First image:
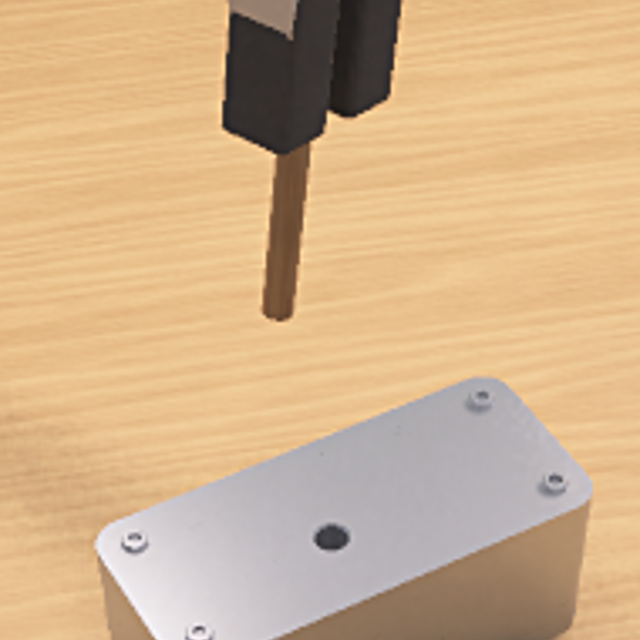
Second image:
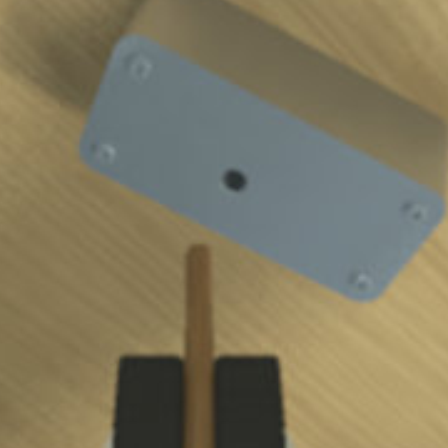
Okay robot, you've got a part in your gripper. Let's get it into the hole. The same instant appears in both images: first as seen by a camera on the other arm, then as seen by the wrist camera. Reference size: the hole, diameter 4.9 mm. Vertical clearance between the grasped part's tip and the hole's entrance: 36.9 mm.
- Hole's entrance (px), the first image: x=331, y=537
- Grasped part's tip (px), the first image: x=277, y=312
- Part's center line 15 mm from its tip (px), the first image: x=287, y=208
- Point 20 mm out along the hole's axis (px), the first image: x=330, y=437
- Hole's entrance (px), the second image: x=233, y=181
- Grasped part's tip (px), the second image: x=199, y=254
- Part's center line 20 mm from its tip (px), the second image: x=199, y=333
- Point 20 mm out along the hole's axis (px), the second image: x=213, y=240
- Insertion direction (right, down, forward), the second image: [0.21, -0.72, 0.66]
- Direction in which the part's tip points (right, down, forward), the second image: [0.00, -0.72, 0.69]
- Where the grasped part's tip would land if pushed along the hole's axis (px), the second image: x=238, y=140
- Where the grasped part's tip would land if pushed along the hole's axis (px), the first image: x=284, y=506

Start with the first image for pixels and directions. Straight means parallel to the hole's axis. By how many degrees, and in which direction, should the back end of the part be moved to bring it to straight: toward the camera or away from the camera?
10°, toward the camera

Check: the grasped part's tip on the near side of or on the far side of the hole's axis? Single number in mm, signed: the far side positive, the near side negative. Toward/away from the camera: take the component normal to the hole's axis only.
6.4

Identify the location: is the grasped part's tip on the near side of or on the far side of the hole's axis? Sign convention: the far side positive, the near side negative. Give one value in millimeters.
6.4
